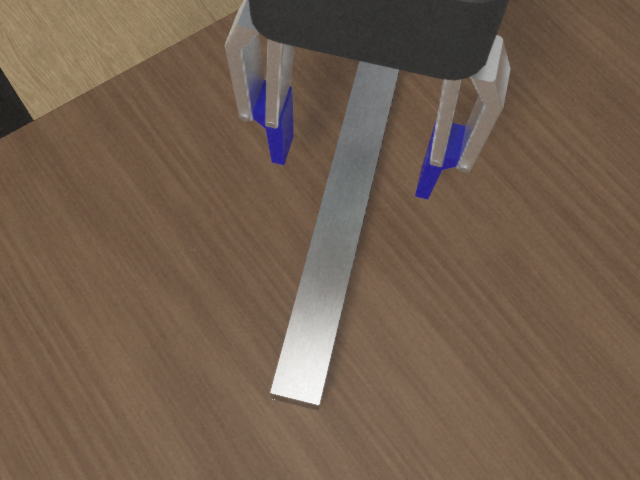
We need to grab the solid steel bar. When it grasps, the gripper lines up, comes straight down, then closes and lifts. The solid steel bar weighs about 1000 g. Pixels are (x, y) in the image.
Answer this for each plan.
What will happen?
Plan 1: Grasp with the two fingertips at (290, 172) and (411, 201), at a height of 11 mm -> It's held firmly, and lifts cleanly.
